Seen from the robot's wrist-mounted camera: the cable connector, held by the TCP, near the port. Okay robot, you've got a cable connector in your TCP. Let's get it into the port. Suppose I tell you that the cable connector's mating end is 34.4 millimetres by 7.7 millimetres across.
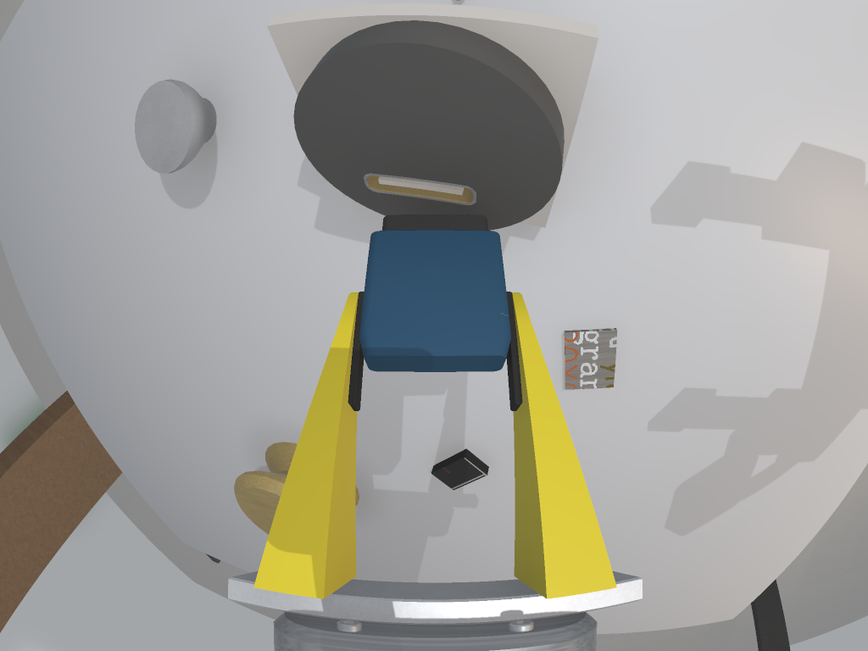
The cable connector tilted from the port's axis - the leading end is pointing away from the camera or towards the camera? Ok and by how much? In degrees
away, 13°
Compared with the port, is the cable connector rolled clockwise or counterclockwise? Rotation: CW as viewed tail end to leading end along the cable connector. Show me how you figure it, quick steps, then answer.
Across its leading end, its midline runs from x=383, y=222 to x=486, y=222
Matched to the port, that would run from x=384, y=224 to x=487, y=220
So it's rolled about 3° clockwise
Answer: clockwise
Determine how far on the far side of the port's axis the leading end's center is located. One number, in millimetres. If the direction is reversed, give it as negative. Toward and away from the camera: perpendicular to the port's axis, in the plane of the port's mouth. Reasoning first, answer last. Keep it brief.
Leading end at x=435, y=221, port at x=418, y=188
Gap along the axis ≈ 4.6 mm
Pushed straight in, it lands at x=438, y=210
Its miss has a component of 15.4 px away from the camera
Scale that way ≈ 1.67 px/mm
Offset = 15.4 / 1.67 = 9.2 mm
Answer: 9.2
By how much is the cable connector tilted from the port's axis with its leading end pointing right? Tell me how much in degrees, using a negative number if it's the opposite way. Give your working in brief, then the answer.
Leading end at x=435, y=221
50 mm back along its center line: x=435, y=362
If it were straight, that would be at x=394, y=367
The difference has a component of 35.1 px right
At about 3.58 px/mm, that's 35.1 / 3.58 = 9.8 mm
Its tail end leans asin(9.8 / 50) = 11° that way, so its leading end points left
Answer: -11
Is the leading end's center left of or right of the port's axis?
right
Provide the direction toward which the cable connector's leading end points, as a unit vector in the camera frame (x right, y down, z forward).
[0.00, -0.89, 0.46]
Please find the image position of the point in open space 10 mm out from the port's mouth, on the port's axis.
x=410, y=214
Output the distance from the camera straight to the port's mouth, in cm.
12.7 cm
